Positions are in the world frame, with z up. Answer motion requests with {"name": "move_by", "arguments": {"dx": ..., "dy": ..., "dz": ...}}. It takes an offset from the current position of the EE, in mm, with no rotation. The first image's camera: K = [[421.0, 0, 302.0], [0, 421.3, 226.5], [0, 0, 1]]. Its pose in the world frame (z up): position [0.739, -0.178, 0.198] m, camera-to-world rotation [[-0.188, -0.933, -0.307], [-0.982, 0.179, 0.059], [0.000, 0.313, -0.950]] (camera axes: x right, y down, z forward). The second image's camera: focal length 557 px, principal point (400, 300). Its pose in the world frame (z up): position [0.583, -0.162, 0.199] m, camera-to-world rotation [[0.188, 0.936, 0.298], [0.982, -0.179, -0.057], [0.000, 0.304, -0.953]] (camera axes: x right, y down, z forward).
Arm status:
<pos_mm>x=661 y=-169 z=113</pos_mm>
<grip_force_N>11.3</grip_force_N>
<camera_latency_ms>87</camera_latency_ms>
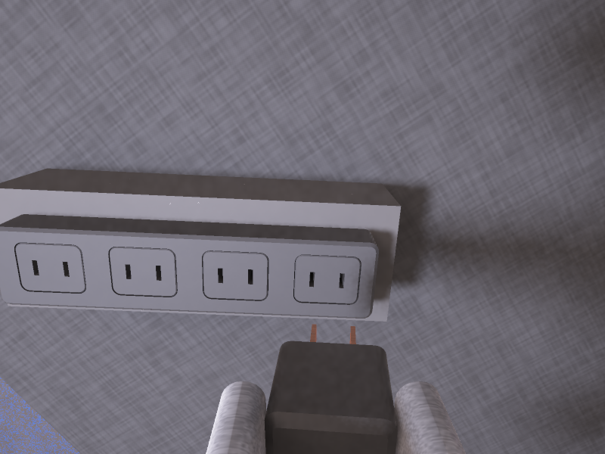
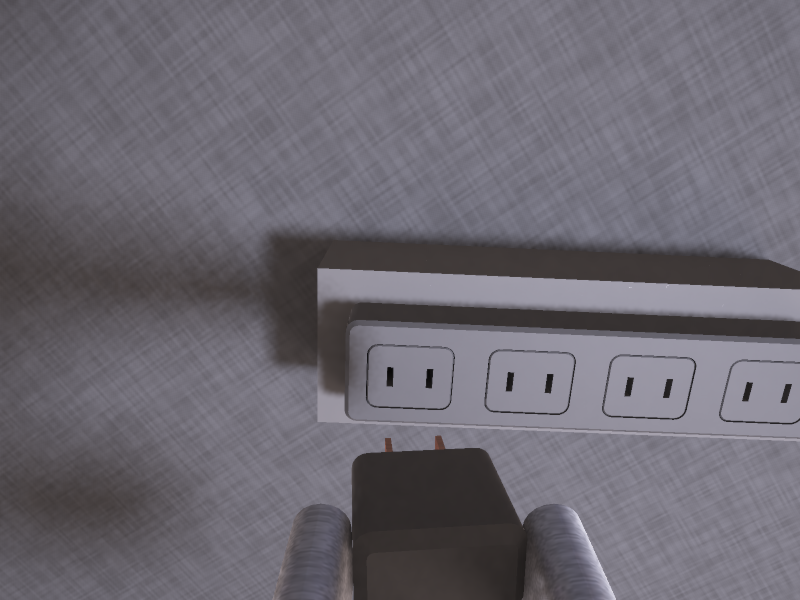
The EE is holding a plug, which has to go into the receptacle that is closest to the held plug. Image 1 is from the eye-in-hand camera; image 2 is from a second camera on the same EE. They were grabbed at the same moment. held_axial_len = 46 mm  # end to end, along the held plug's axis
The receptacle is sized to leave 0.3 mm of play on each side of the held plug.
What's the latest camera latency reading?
87 ms

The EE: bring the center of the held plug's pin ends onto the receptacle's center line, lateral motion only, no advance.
{"name": "move_by", "arguments": {"dx": 0, "dy": 0, "dz": 0}}

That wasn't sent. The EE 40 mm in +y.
{"name": "move_by", "arguments": {"dx": 0, "dy": 40, "dz": 0}}
